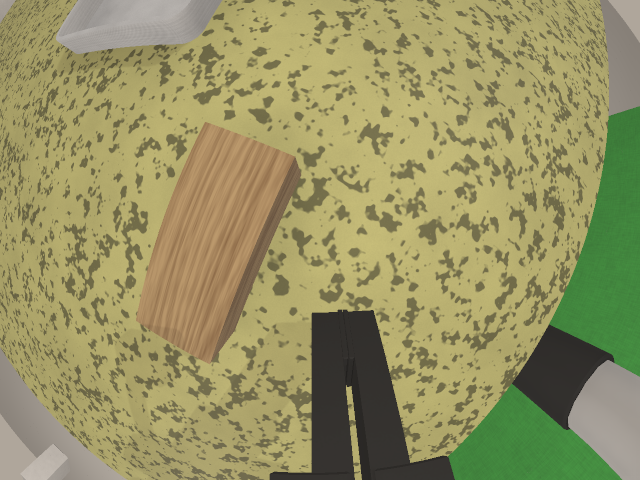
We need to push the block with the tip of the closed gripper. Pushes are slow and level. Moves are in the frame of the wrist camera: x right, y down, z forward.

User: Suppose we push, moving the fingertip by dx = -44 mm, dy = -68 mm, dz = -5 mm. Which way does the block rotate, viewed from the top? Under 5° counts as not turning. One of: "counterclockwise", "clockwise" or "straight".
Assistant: counterclockwise

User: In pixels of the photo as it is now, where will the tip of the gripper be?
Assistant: (243, 175)

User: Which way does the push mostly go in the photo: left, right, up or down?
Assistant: up

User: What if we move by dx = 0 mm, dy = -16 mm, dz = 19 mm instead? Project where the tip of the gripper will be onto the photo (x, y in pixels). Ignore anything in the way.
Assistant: (339, 284)
